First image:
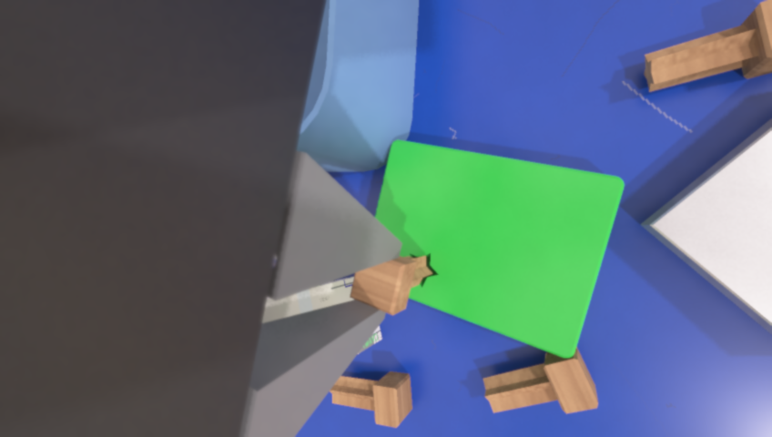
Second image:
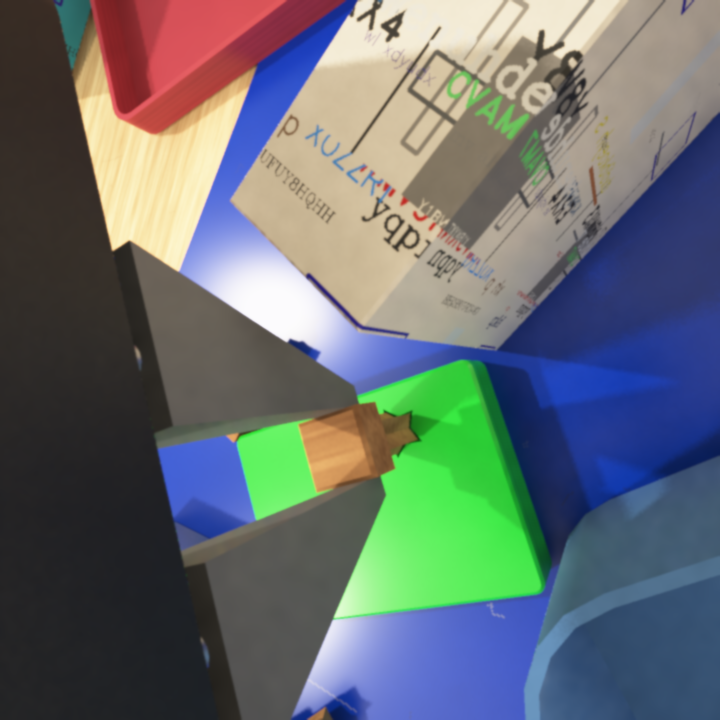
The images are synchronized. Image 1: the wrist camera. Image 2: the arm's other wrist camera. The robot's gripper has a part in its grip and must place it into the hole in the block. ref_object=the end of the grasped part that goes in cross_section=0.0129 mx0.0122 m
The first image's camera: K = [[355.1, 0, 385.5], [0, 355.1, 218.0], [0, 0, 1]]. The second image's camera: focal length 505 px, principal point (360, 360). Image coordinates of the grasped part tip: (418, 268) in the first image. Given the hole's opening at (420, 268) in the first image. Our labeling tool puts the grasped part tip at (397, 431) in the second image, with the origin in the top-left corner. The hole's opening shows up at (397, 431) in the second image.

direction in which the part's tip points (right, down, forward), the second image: [0.45, 0.01, 0.89]
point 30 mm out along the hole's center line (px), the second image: (351, 445)
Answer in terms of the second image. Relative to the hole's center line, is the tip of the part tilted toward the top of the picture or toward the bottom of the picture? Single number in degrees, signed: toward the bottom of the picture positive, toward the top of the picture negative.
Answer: 0
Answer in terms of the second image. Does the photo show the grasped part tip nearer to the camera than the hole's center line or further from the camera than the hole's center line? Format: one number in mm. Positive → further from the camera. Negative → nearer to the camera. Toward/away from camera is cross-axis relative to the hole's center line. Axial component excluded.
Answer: -0.6
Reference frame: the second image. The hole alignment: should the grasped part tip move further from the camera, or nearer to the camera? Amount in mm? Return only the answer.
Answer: 0.6 mm further
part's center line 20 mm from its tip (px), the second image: (368, 439)
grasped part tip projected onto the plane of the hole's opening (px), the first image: (419, 268)
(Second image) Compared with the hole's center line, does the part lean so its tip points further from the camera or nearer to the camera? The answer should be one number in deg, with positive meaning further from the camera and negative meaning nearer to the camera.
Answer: 0
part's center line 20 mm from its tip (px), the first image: (398, 274)
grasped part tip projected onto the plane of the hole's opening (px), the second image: (399, 430)
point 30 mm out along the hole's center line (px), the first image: (389, 278)
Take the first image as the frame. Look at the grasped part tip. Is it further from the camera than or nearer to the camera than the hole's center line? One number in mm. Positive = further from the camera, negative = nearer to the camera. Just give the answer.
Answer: +0.5
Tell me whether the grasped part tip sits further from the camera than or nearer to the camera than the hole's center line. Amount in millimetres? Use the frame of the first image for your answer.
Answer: 0.5 mm further
